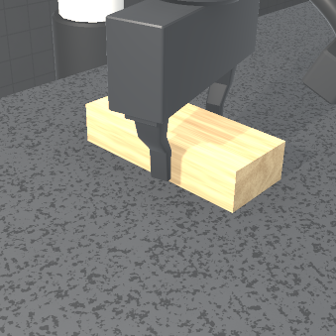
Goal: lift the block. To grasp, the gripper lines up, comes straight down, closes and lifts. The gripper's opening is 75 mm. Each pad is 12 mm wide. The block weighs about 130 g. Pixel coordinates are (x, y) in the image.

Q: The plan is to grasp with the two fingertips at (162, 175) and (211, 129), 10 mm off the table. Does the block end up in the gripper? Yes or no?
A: Yes
